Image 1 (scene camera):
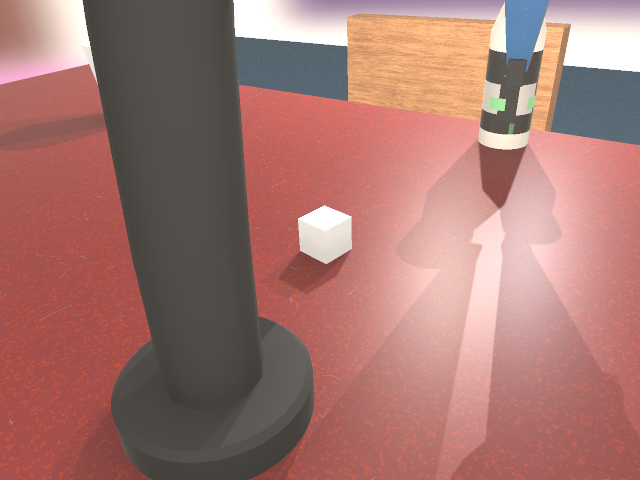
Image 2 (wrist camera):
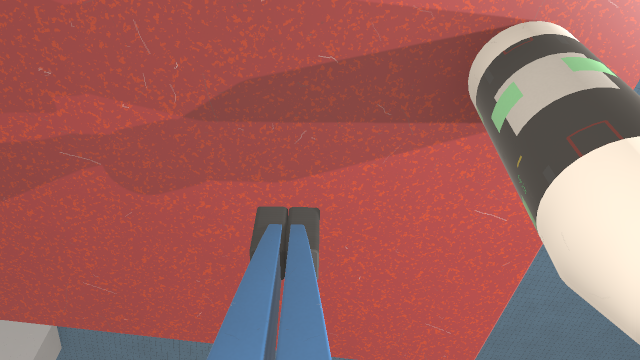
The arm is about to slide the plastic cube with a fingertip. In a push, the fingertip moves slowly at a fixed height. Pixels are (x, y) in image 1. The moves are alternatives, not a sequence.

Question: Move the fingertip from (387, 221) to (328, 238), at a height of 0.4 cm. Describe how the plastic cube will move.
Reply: It slides, and turns counterclockwise by about 20° (seen from above).

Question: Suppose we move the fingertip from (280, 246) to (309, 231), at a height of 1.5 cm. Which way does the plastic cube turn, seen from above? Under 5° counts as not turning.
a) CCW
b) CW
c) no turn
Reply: b

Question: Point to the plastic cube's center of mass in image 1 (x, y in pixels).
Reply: (325, 234)
